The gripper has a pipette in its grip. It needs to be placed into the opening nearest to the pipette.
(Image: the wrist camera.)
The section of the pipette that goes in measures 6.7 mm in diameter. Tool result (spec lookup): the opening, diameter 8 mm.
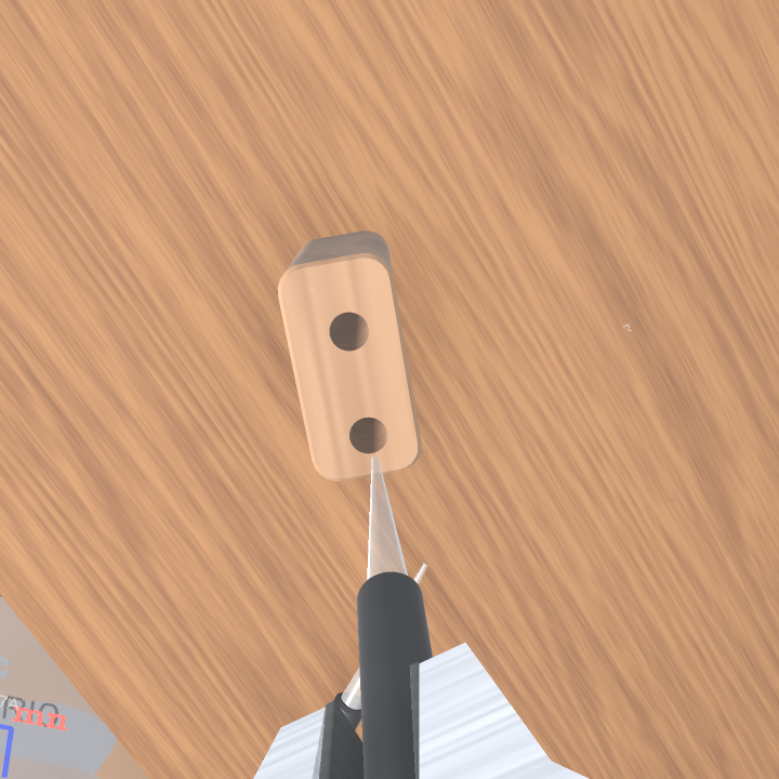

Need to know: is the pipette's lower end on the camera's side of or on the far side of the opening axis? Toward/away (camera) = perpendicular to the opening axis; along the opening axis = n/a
far side

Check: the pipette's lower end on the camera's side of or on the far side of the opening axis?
far side

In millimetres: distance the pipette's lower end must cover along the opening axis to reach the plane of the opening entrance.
11.1 mm

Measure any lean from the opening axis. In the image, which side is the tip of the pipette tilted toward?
Left

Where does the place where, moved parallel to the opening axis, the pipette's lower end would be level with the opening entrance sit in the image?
(374, 440)

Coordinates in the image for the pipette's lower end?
(375, 459)

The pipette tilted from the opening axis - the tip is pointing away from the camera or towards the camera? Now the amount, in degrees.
5° towards

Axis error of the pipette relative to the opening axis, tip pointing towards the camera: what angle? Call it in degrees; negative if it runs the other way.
5

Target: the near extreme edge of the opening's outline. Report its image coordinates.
(368, 417)

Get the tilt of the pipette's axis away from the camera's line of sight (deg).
25

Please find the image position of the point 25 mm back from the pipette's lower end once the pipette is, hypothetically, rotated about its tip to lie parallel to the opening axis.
(375, 509)

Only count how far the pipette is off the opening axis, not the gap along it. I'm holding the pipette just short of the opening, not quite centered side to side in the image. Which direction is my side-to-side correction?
Leftward.

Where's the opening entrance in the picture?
(368, 435)
